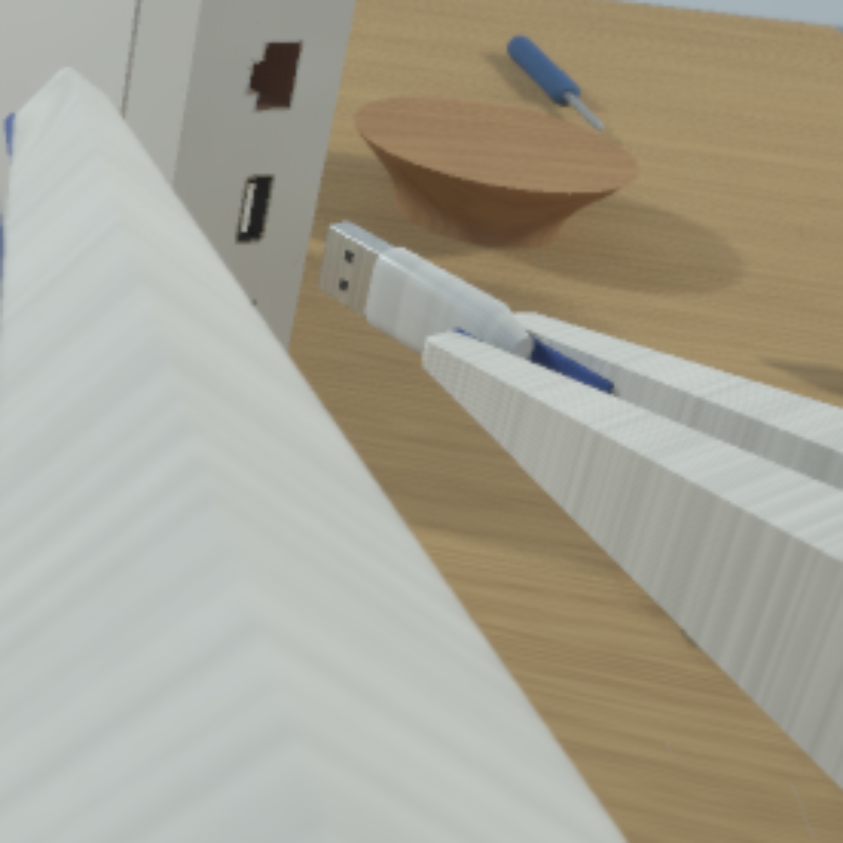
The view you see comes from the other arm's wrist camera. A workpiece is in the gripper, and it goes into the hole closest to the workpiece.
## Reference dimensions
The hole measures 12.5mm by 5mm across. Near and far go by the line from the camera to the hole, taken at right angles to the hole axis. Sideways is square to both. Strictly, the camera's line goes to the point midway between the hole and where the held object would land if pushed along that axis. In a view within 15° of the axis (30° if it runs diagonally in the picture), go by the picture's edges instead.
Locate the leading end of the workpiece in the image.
(332, 254)

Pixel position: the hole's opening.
(254, 209)

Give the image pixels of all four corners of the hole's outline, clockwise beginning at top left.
(248, 178), (271, 176), (260, 239), (237, 241)

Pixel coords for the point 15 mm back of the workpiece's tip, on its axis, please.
(398, 293)

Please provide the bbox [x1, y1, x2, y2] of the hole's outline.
[237, 176, 271, 241]

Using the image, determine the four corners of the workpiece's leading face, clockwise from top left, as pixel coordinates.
(328, 224), (348, 220), (336, 283), (316, 288)

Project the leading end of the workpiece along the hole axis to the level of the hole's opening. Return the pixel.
(257, 204)

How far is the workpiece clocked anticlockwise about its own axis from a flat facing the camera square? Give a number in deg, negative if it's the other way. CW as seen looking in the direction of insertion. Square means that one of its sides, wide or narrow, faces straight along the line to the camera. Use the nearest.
32

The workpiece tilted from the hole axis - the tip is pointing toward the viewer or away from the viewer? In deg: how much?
6 degrees toward

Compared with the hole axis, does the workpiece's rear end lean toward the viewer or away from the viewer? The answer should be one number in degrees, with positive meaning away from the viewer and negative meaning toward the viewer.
6

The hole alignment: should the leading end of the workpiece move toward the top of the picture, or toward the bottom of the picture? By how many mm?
1.1 mm down
